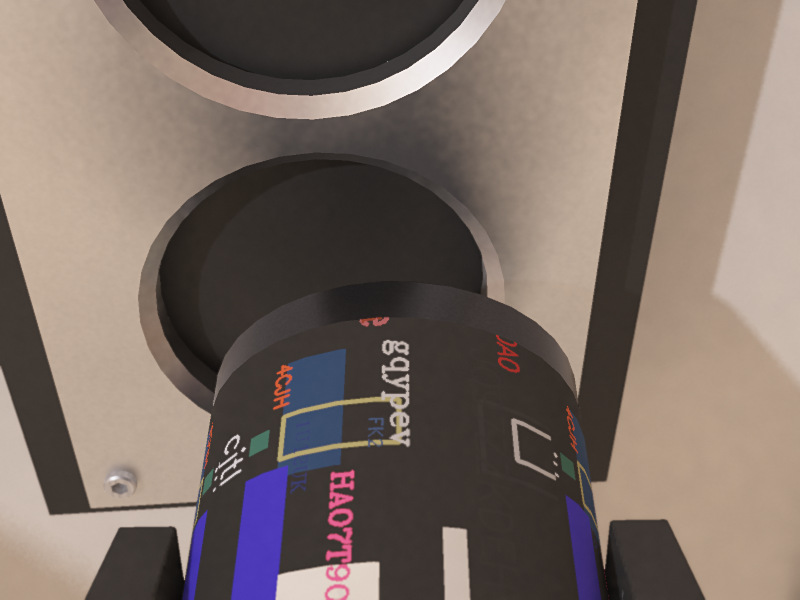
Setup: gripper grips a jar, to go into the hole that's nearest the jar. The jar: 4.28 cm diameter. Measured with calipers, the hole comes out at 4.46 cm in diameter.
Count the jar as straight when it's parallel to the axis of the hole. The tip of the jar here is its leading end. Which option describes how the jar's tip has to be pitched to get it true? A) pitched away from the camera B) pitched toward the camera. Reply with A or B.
A

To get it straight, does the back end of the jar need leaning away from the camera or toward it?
Toward the camera

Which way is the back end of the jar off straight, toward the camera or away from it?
Away from the camera, by 10°.

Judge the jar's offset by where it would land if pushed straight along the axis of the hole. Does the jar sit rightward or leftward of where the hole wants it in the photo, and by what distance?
Rightward, 8 mm

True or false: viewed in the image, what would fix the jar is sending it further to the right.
False

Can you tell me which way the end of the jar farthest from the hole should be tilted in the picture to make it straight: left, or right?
Right
